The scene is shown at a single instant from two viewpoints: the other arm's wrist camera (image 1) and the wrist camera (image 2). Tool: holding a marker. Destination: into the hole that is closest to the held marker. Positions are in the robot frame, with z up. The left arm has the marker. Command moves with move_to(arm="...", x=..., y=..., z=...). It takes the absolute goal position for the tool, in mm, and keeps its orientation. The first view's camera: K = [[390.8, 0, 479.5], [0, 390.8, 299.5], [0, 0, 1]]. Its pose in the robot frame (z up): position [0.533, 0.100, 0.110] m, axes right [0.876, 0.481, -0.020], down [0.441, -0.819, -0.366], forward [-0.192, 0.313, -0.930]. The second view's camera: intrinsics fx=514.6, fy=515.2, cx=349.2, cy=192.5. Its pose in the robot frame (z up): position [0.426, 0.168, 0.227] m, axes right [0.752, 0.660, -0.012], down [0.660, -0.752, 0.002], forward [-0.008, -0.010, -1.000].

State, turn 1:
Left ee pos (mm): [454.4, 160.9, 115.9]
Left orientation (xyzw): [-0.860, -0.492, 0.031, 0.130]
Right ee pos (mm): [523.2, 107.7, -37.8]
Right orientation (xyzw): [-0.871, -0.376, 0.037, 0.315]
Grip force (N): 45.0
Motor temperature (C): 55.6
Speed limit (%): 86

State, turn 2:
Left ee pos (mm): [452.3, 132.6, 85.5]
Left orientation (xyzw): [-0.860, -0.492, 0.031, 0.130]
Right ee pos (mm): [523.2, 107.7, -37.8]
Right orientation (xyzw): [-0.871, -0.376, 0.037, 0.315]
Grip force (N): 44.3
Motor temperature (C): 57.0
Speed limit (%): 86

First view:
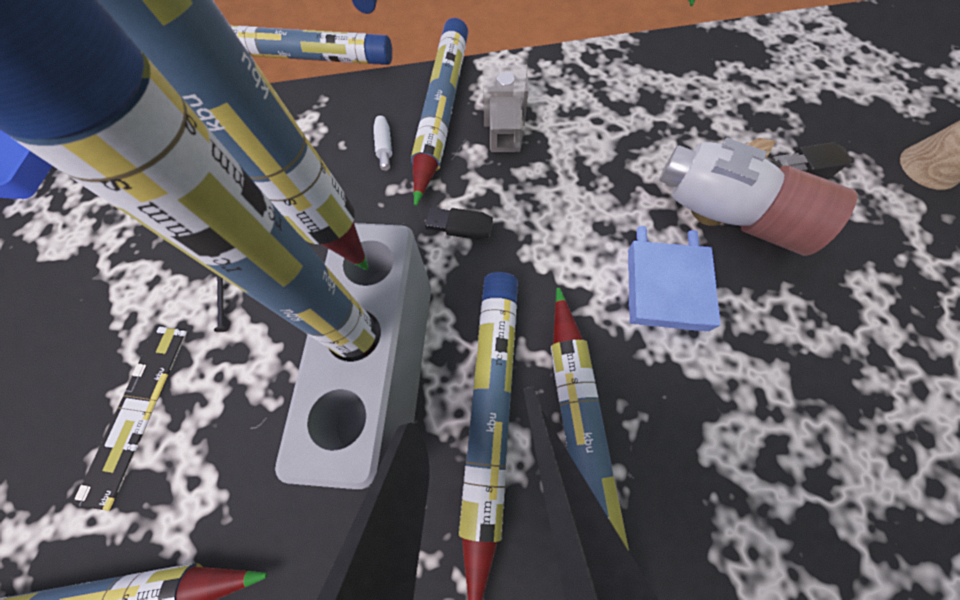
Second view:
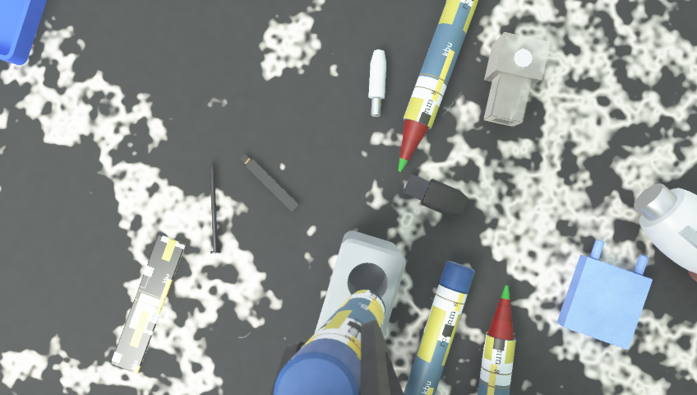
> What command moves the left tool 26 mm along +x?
move_to(arm="left", x=478.3, y=132.6, z=85.5)
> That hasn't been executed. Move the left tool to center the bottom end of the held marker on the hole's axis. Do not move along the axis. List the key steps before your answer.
Now at [452.3, 132.6, 85.5]
Move by [-5.6, 4.6, 0.0]
x: 452.3 - 5.6 = 446.7
y: 132.6 + 4.6 = 137.2
z: 85.5 + 0.0 = 85.5
Final answer: move_to(arm="left", x=446.7, y=137.2, z=85.5)
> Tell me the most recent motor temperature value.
57.0 C
